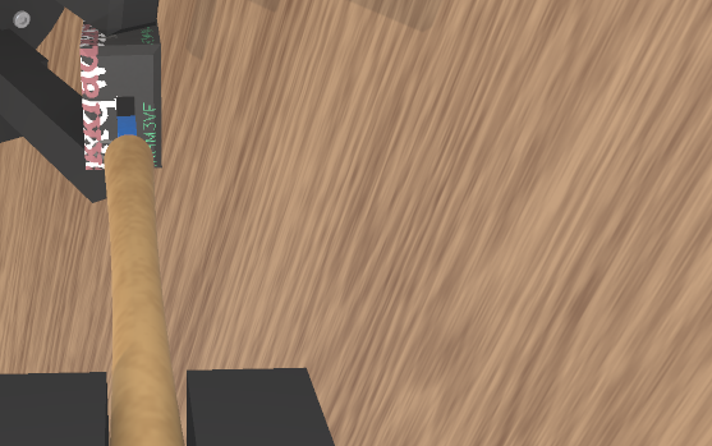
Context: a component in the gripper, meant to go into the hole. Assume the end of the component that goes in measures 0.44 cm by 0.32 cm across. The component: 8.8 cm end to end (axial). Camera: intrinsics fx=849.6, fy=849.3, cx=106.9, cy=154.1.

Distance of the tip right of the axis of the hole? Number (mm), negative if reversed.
0.1

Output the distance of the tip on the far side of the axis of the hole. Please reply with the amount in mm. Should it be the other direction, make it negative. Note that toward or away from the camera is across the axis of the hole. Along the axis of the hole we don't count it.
-1.1

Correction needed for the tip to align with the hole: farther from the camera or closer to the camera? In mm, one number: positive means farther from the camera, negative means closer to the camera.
1.1

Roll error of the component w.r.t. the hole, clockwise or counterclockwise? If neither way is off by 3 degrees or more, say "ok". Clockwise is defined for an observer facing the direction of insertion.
ok

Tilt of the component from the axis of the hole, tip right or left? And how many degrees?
left, 1 degree

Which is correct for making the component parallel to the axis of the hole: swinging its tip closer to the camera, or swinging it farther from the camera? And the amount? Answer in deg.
farther, 2 degrees

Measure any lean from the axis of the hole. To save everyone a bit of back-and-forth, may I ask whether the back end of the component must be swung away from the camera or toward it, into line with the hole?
Toward
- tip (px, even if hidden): (126, 124)
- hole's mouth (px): (125, 108)
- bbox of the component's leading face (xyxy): [119, 116, 133, 133]
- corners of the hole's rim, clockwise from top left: (115, 96), (134, 96), (135, 119), (116, 119)
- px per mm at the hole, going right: 5.2
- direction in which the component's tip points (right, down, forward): [-0.01, -0.44, 0.90]
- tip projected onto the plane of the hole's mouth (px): (125, 102)
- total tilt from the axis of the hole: 2 degrees
